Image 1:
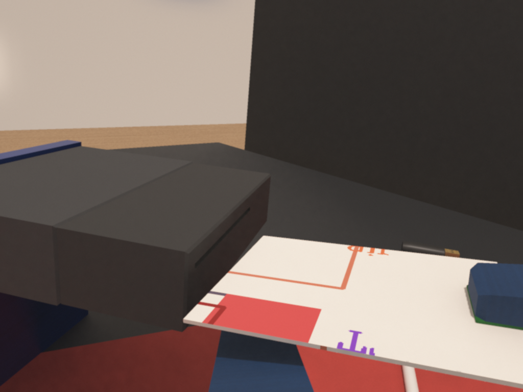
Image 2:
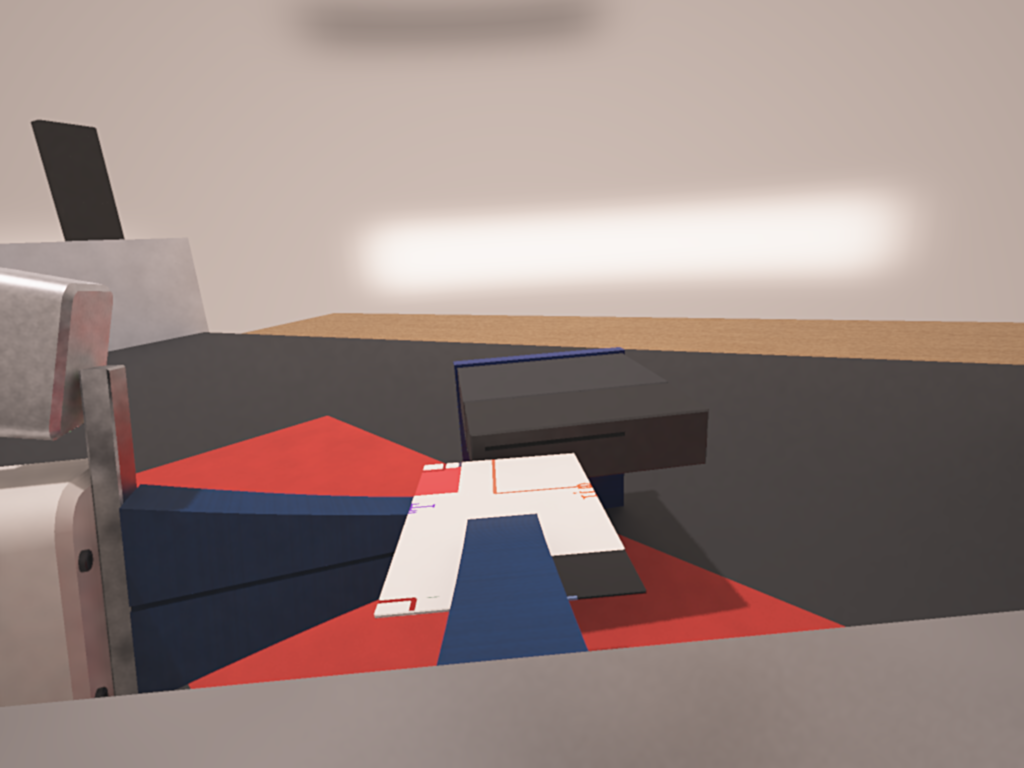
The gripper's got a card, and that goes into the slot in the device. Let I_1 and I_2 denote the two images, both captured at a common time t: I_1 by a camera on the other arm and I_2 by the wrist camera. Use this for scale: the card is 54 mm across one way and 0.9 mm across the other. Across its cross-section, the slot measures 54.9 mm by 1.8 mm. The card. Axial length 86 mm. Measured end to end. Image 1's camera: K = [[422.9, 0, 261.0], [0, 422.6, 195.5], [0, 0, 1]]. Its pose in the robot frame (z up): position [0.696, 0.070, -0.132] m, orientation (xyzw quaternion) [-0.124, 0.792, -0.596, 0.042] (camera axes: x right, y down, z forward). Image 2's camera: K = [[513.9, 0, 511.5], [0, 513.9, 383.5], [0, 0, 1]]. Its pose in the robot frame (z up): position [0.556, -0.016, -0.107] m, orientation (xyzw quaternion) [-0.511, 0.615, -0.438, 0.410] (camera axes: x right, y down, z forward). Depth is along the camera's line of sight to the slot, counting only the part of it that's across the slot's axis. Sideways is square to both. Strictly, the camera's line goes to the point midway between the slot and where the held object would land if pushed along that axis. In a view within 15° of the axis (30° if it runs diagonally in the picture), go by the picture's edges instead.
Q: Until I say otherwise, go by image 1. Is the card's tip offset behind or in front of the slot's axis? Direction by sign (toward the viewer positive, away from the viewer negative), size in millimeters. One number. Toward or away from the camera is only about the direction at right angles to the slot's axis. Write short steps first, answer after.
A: Image 1: leading end at [231, 269], slot at [227, 232]
Image 2: leading end at [499, 460], slot at [556, 441]
Let g be the gap along the axis, d the offset away from image 1's camera, and s the offset downward in image 1
s ≈ 10.9 mm
In image 1 it looks 2.9 mm out along the axis: 0.96 g + 0.28 d - 0.01 s = 2.9
In image 2 it looks -21.1 mm across the axis (right is positive): 0.62 d - 0.78 s = -21.1
Solving: g = 9.1 mm, d = -20.3 mm
Answer: 20.3
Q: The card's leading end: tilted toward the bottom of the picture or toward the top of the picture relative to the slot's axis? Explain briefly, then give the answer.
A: Leading end at [231, 269]
50 mm back along its center line: [424, 297]
If it were straight, that would be at [421, 306]
The difference has a component of 10.4 px toward the top of the picture
At about 4.16 px/mm, that's 10.4 / 4.16 = 2.5 mm
Its back end leans asin(2.5 / 50) = 3° that way, so its leading end points toward the bottom of the picture
Answer: Down
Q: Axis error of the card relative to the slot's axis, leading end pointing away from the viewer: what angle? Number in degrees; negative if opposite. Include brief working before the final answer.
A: Leading end at [231, 269]
50 mm back along its center line: [424, 297]
If it were straight, that would be at [421, 306]
The difference has a component of 4.6 px toward the viewer
At about 0.8 px/mm, that's 4.6 / 0.8 = 5.7 mm
Its back end leans asin(5.7 / 50) = 7° that way, so its leading end points away from the viewer
Answer: 7
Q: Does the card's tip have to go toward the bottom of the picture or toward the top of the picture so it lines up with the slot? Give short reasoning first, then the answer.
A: Leading end at [231, 269], slot at [227, 232]
Gap along the axis ≈ 8.9 mm
Pushed straight in, it lands at [200, 264]
Its miss has a component of 35.9 px toward the bottom of the picture
Scale that way ≈ 3.31 px/mm
Offset = 35.9 / 3.31 = 10.8 mm
Answer: Up
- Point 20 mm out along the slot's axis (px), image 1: [286, 242]
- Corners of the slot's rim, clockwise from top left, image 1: [249, 206], [249, 210], [195, 268], [195, 262]
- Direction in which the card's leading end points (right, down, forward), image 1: [-0.95, -0.08, 0.32]
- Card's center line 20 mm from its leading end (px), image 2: [501, 481]
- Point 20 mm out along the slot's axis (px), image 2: [569, 463]
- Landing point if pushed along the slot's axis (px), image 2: [497, 450]
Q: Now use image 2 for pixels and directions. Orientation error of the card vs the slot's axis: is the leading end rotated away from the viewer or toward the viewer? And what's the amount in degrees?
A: 7 degrees away
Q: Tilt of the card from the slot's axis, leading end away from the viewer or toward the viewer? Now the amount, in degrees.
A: 7 degrees away
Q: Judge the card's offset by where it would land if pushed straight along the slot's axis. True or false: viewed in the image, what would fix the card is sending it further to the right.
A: True
